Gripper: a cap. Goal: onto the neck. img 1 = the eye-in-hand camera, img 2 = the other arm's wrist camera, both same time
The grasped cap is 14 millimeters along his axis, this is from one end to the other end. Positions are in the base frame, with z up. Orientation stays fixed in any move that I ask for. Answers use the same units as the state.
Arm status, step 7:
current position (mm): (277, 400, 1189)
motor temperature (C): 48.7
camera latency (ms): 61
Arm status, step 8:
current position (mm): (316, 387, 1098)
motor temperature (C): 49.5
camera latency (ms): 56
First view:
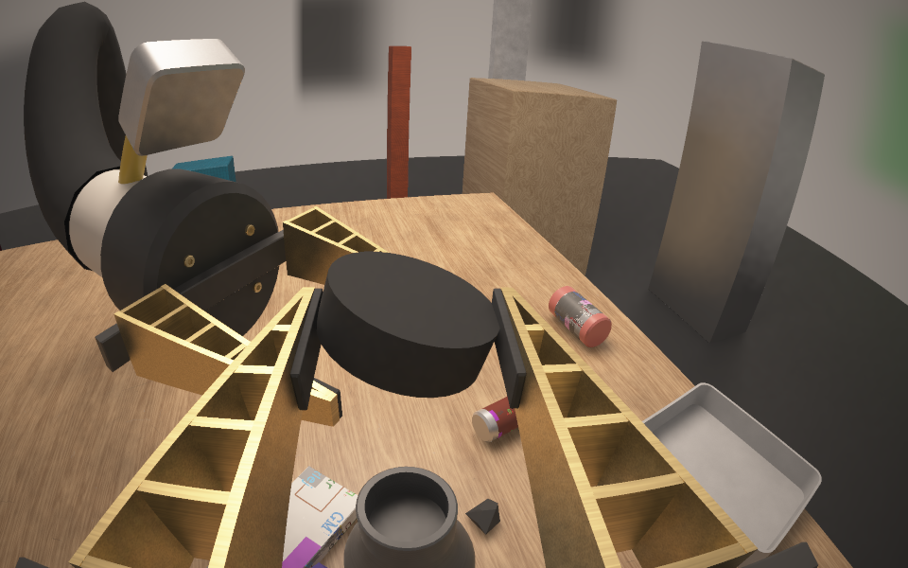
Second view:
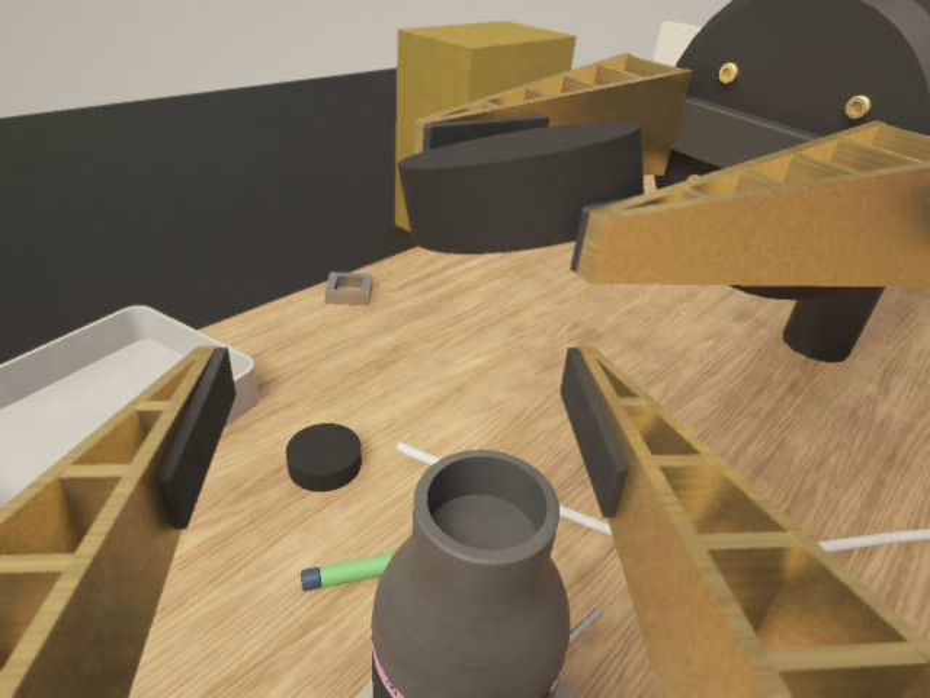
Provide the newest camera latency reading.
56 ms
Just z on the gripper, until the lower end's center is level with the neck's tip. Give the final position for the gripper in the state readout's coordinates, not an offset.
(316, 387, 1020)
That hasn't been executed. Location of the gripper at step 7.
(277, 400, 1189)
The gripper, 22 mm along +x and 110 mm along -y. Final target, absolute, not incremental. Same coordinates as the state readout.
(338, 277, 1098)
